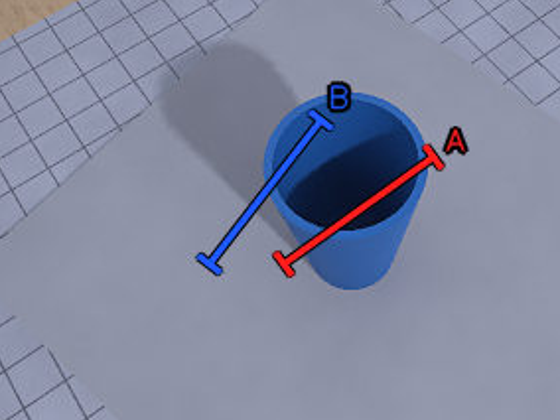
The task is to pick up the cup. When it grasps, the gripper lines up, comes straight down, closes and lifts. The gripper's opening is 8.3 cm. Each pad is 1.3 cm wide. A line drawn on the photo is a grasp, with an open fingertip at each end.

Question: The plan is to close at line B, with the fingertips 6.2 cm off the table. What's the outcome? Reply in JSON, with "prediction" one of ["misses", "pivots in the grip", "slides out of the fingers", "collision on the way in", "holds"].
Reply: {"prediction": "slides out of the fingers"}
